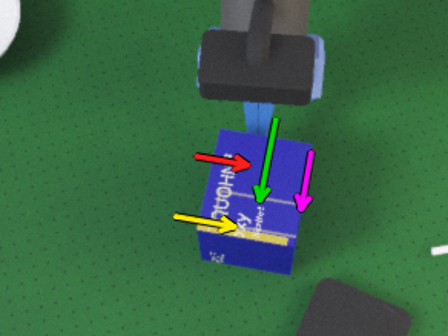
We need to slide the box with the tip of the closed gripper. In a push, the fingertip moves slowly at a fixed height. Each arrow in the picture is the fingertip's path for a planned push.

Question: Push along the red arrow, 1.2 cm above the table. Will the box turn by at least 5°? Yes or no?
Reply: Yes
